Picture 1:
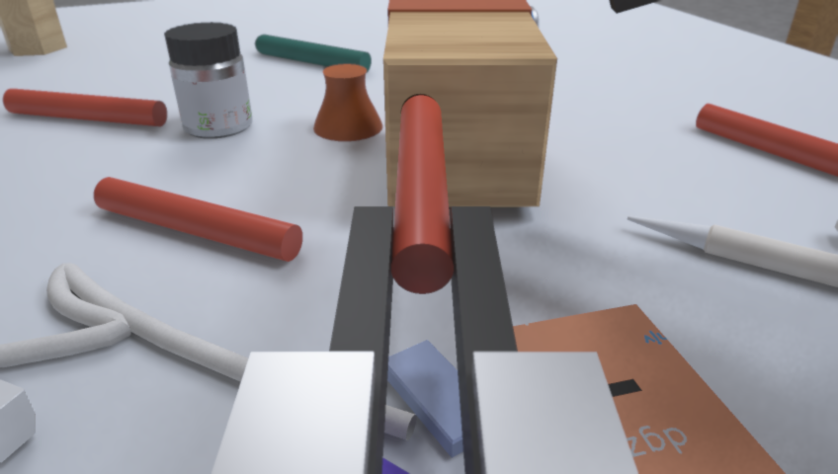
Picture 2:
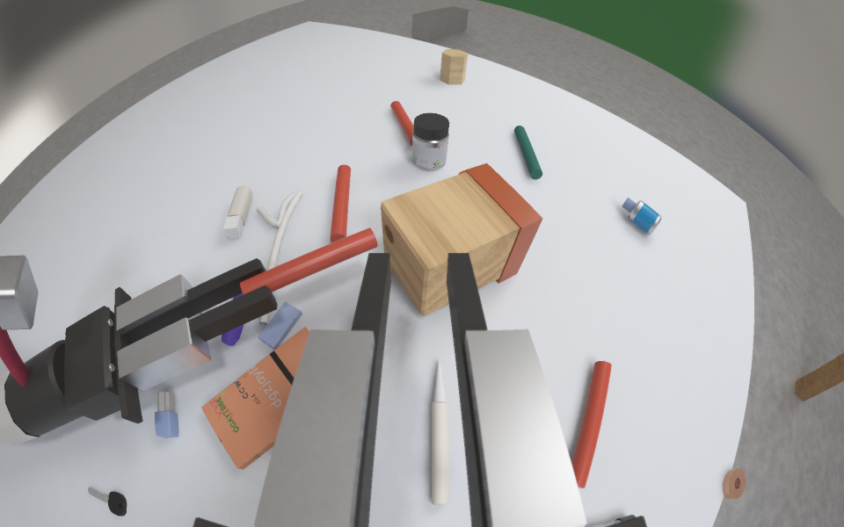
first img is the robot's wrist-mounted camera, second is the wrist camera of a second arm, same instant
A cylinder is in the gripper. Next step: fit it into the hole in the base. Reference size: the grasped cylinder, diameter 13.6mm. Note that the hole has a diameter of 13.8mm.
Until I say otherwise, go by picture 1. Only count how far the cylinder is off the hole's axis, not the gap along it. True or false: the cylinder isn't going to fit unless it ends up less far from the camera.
False

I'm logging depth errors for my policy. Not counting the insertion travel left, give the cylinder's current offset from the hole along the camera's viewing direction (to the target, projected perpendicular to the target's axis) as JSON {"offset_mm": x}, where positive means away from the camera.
{"offset_mm": -4}

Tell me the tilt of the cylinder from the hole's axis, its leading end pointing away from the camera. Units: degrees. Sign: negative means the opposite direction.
0

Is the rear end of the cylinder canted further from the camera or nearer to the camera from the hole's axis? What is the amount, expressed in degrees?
0 degrees

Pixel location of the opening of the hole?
[420, 112]

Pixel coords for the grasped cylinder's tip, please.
[421, 114]

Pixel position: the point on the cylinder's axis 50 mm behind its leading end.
[421, 184]

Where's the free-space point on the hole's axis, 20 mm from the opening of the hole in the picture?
[420, 134]

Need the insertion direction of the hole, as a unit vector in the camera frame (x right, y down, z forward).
[0.00, -0.54, 0.84]

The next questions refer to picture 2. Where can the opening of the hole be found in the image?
[389, 234]

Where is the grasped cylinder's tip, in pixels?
[373, 237]

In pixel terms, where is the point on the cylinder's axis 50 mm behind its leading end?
[301, 267]

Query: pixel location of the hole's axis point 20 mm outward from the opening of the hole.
[361, 245]

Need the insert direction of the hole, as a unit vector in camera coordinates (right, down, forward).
[0.87, -0.39, 0.30]

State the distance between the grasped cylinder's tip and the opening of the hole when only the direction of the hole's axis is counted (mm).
11 mm

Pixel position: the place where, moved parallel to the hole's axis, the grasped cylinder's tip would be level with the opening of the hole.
[389, 231]

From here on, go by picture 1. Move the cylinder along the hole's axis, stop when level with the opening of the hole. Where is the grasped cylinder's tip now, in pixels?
[421, 102]
